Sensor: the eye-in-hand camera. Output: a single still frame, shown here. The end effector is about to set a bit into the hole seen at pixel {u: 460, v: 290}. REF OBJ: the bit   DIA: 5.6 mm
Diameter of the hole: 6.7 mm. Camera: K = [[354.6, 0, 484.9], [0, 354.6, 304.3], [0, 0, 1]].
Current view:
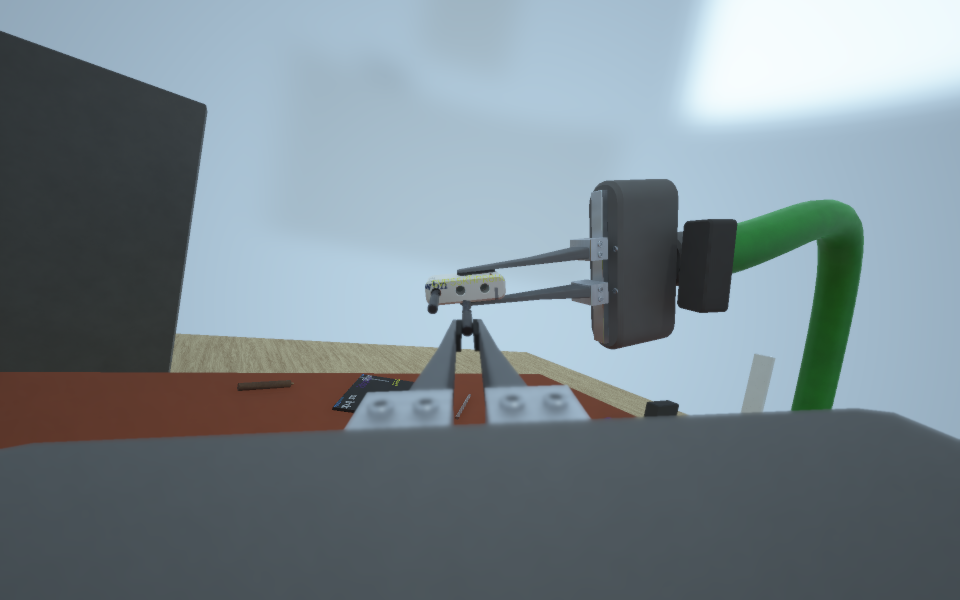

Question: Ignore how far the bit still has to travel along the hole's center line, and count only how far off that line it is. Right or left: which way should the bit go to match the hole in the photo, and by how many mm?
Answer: Left, 4 mm
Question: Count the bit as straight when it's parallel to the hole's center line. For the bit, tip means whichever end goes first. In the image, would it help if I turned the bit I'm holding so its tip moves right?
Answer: No
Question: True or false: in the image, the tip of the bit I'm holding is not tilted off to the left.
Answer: True
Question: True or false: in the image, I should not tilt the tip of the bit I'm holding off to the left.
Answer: False
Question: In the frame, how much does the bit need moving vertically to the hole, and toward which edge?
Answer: 6 mm, toward the top edge
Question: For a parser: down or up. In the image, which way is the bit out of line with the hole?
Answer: down
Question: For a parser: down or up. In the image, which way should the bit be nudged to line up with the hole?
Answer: up
